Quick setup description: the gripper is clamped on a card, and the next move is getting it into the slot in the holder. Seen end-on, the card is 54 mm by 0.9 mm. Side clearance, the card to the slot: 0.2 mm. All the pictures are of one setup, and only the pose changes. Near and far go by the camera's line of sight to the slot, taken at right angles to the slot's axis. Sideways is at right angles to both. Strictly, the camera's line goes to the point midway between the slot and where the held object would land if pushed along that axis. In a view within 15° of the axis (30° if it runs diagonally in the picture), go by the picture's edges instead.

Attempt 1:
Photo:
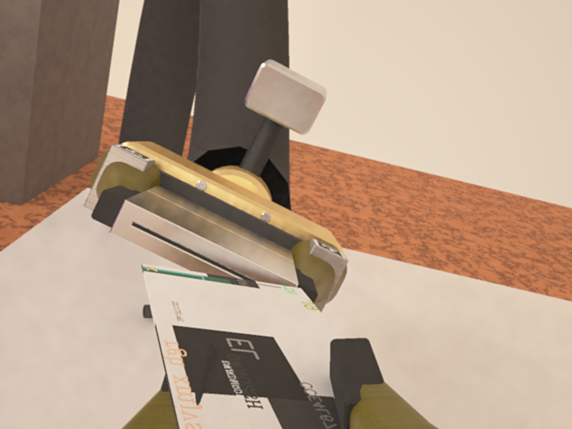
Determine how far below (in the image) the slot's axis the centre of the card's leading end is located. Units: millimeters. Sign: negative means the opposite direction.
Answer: 3.7

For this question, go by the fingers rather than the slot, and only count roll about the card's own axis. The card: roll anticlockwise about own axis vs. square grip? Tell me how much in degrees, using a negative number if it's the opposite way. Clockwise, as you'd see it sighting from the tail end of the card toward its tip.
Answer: -18

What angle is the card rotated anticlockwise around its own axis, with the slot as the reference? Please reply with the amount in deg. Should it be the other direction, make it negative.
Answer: 11
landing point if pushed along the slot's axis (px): (227, 269)

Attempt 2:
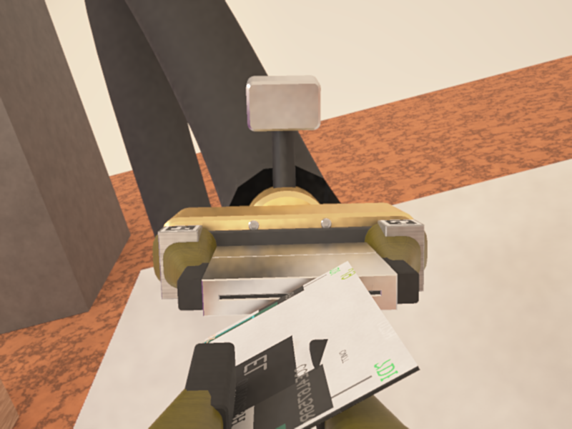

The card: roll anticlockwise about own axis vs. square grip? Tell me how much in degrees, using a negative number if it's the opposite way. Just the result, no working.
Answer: 28

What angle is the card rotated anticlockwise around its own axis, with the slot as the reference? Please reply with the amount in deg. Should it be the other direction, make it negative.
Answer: 28
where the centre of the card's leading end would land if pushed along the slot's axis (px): (276, 298)

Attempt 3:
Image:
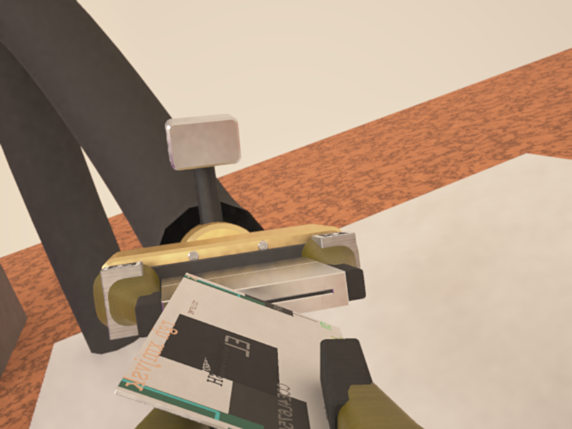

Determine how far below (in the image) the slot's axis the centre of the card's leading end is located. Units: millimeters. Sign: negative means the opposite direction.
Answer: -2.7

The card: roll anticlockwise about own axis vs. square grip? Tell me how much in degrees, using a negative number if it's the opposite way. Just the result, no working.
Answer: -22

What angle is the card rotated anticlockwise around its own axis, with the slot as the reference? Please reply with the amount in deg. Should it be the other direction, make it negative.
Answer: -27
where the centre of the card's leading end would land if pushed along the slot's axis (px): (257, 296)

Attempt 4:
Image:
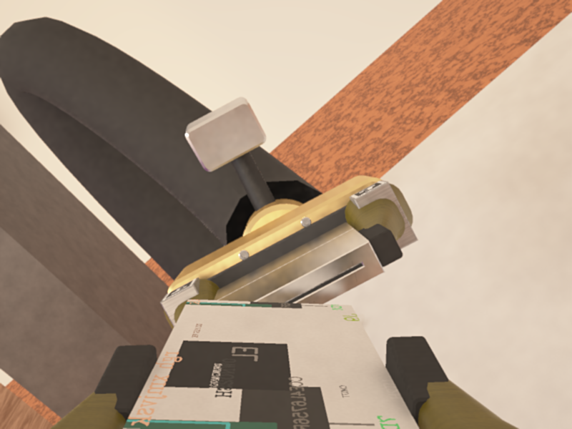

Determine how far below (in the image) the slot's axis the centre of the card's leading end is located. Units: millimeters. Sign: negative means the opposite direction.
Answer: -1.7

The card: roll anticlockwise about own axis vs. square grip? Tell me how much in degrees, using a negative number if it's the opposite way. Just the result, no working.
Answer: -4

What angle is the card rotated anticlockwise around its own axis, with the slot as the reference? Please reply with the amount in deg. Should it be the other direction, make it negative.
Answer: -31
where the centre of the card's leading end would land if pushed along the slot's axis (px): (270, 296)

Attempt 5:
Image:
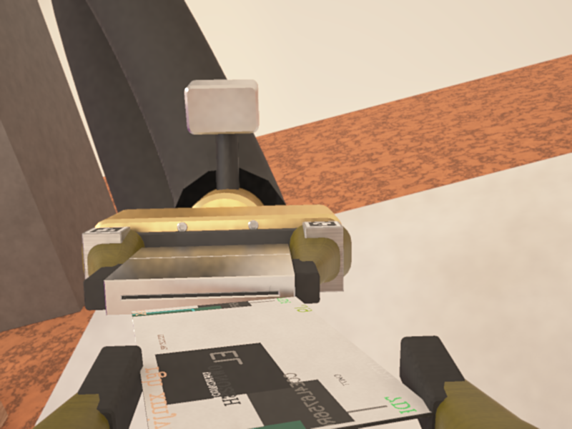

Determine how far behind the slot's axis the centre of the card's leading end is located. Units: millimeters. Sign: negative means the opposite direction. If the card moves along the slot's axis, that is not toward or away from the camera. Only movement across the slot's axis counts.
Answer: -2.5

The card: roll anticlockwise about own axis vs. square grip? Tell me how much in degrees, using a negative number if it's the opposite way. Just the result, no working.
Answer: -1

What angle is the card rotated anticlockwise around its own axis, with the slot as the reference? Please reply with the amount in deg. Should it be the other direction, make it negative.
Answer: -1
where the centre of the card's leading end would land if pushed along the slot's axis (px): (220, 295)

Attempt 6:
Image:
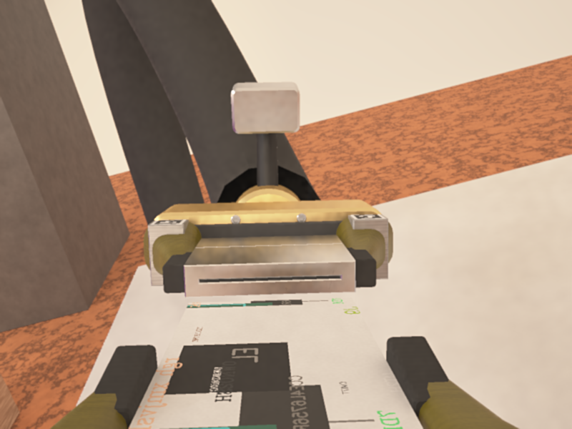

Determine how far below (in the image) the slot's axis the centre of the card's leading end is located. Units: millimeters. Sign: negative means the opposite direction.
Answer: 0.0

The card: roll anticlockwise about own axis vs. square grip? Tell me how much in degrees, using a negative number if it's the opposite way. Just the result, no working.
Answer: 0

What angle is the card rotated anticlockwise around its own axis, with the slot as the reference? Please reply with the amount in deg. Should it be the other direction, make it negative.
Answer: 0
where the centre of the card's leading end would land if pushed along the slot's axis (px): (270, 279)
